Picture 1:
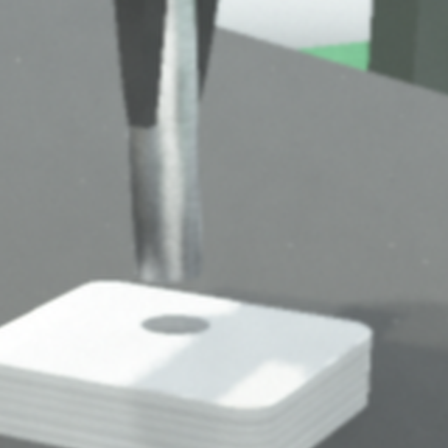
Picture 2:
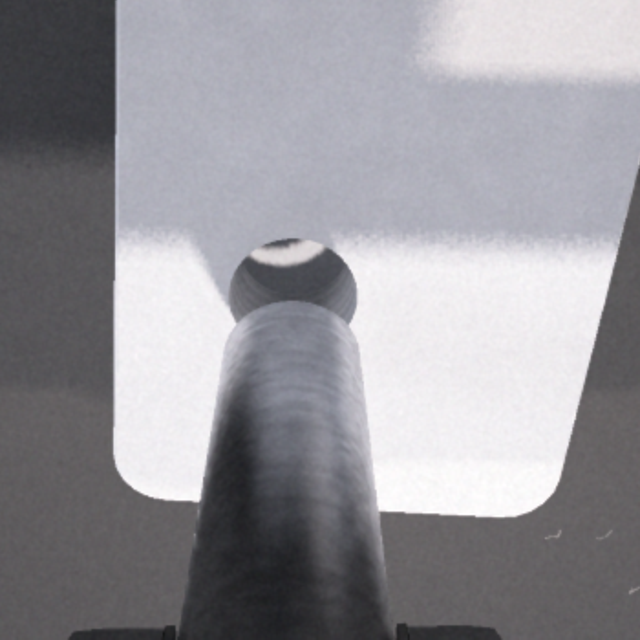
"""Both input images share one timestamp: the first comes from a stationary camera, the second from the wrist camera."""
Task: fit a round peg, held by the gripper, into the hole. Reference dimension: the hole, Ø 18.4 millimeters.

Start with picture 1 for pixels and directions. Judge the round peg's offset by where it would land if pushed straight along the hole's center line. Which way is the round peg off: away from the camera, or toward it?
away

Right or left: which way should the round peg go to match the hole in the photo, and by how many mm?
Right, 2 mm

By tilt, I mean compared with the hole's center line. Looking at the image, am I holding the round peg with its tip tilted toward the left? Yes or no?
No

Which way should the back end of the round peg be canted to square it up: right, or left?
It should be canted right.

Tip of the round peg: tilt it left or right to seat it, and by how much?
Left by 3°
